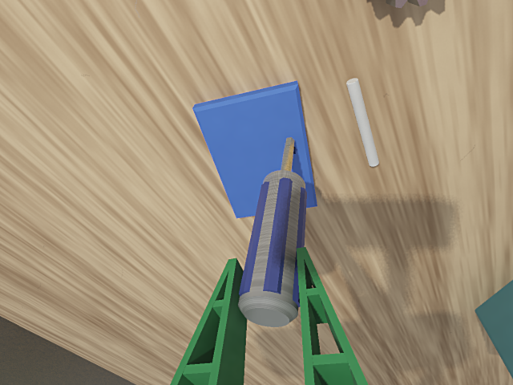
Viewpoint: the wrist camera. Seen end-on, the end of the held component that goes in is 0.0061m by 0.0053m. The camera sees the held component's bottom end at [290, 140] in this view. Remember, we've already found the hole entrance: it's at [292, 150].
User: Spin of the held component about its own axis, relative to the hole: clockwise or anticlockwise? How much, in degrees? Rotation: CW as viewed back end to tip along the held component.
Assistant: Can't tell exactly from this view: probably between 8 degrees clockwise and 21 degrees anticlockwise. I'd look again from closer, or from another side.
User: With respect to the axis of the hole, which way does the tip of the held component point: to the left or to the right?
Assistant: Right
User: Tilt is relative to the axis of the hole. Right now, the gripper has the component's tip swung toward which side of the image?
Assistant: Right
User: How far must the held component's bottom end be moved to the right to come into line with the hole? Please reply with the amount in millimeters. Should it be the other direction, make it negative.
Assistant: 1.0
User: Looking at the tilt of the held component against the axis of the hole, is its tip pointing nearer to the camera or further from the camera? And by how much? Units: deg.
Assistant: Nearer, 6 degrees
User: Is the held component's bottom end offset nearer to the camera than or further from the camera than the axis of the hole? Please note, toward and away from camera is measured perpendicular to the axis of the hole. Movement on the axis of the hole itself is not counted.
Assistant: Nearer
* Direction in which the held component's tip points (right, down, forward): [0.16, -0.71, 0.69]
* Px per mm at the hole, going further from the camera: 1.3
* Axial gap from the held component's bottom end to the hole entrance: 1.9 mm
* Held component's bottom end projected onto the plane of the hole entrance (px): [289, 139]
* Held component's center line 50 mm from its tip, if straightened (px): [293, 188]
